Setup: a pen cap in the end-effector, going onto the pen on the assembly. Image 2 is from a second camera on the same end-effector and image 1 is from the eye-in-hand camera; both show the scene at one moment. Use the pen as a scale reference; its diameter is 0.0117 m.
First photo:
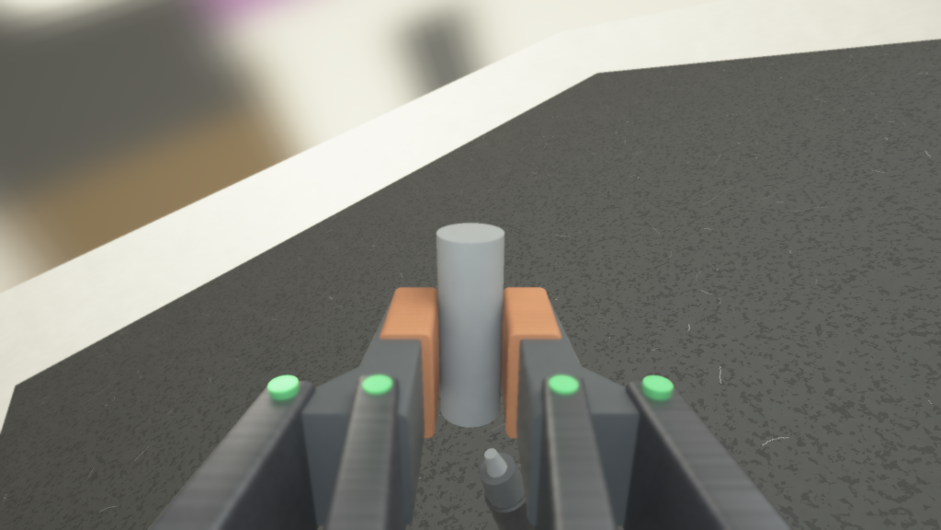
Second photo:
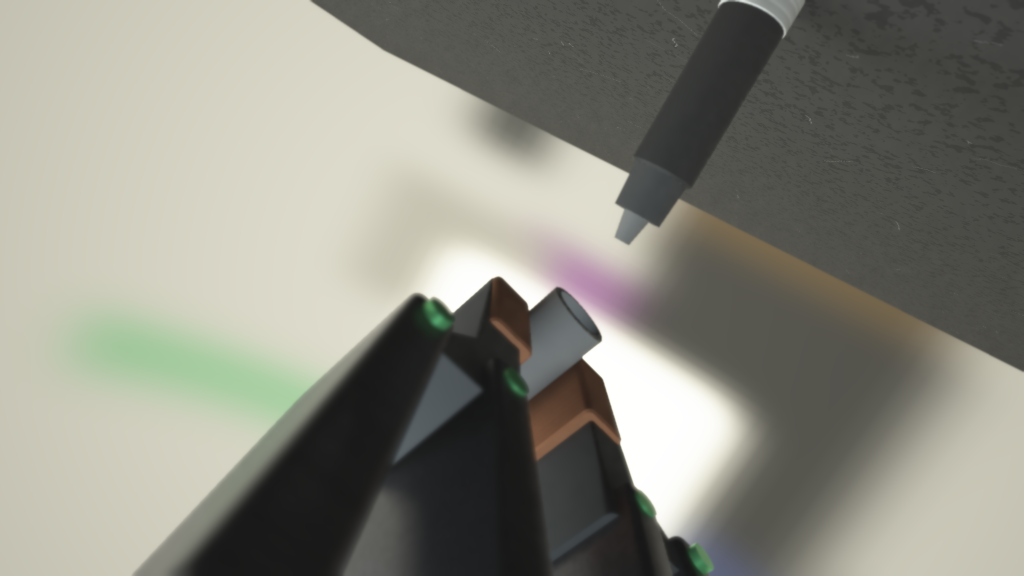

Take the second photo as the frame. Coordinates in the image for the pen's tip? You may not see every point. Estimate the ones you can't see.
(621, 241)
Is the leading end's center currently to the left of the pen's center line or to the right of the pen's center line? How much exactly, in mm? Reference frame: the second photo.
0 mm
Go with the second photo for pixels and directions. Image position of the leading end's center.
(580, 313)
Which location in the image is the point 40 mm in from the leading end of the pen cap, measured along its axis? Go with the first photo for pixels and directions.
(470, 264)
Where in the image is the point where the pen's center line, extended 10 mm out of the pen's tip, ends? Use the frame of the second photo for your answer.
(597, 282)
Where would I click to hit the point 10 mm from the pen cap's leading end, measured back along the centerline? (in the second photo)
(545, 341)
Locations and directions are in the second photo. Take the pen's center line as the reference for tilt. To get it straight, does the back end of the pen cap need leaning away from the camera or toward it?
Toward the camera
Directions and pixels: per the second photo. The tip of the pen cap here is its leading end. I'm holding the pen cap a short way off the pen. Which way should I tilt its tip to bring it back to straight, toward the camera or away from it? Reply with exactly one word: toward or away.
away
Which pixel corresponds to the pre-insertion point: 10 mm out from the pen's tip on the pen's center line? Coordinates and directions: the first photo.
(479, 428)
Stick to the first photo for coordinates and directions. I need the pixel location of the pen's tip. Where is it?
(490, 453)
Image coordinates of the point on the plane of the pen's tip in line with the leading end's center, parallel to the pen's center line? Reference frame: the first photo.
(490, 454)
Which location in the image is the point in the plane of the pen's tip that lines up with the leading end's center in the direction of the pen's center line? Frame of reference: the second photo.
(622, 241)
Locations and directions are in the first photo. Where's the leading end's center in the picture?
(470, 408)
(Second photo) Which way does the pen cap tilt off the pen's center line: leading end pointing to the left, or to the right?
right
